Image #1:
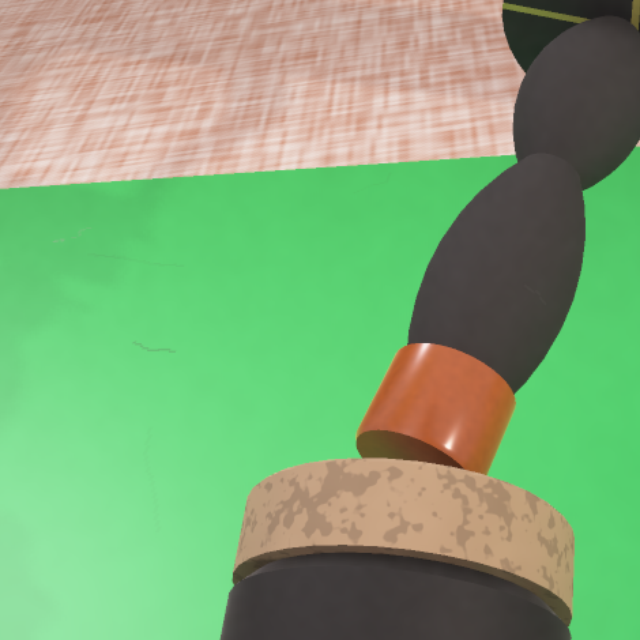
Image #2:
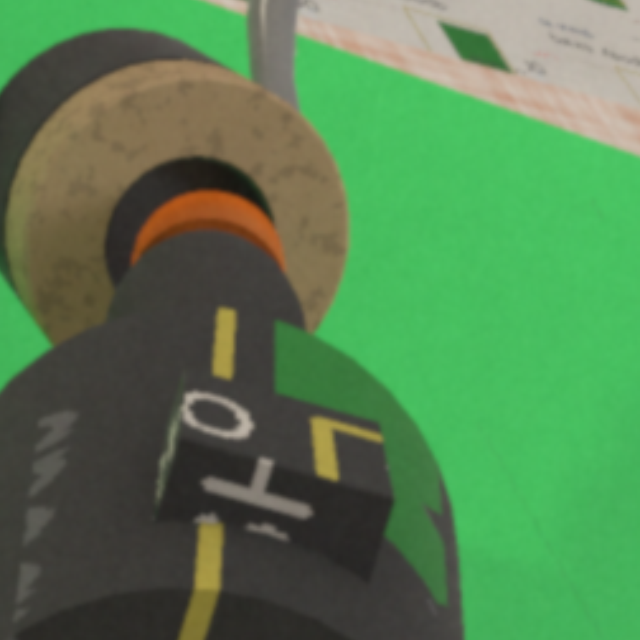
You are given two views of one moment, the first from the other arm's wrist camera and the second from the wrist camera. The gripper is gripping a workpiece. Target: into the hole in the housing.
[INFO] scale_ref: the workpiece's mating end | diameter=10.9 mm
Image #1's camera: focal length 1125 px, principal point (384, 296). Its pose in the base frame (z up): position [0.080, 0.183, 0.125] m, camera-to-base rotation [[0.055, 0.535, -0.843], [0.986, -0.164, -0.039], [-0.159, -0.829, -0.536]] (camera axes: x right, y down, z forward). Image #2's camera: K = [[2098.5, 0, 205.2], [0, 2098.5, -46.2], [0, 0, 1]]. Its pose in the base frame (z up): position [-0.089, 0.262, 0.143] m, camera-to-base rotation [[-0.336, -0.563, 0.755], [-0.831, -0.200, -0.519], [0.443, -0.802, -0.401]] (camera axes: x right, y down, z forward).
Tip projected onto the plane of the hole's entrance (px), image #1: (408, 523)
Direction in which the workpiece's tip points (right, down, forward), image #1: [-0.40, 0.76, -0.50]
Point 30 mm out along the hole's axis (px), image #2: (328, 367)
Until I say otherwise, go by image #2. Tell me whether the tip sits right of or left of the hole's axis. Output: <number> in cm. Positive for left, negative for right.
0.00
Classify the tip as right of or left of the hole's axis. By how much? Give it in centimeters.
0.00 cm
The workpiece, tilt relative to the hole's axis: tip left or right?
Right
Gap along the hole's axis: 0.47 cm
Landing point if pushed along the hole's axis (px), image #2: (190, 247)
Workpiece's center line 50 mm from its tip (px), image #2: (196, 540)
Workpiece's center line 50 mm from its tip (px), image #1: (606, 55)
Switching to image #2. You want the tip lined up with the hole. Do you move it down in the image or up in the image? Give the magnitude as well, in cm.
Up, 0.03 cm
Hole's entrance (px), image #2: (190, 243)
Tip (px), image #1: (415, 467)
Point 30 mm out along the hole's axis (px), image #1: (444, 206)
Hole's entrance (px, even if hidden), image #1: (409, 522)
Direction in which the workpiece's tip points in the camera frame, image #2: [0.01, -0.12, 0.99]
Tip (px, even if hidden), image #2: (208, 264)
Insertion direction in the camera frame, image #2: [-0.28, -0.12, 0.95]
